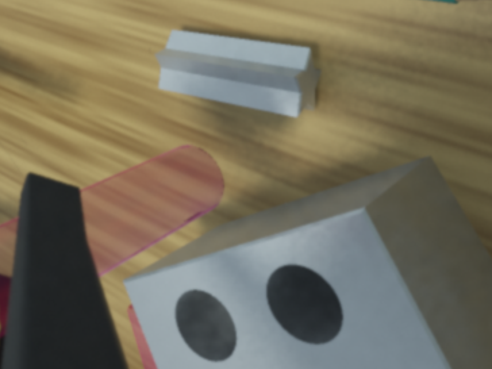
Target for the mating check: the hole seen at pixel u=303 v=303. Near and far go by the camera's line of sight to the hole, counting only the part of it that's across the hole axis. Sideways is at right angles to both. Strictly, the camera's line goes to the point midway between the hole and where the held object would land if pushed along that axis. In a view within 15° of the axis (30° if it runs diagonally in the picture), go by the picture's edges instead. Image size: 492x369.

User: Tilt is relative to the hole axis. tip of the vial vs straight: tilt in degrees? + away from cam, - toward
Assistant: -3°

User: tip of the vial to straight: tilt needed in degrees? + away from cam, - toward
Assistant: +3°
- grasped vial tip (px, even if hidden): (195, 177)
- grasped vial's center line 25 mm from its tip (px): (136, 207)

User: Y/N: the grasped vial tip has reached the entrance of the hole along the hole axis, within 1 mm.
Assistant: no
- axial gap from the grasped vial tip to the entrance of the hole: 10.5 mm
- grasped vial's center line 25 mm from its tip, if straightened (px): (138, 201)
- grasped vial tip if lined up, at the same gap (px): (284, 320)
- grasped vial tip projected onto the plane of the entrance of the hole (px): (216, 168)
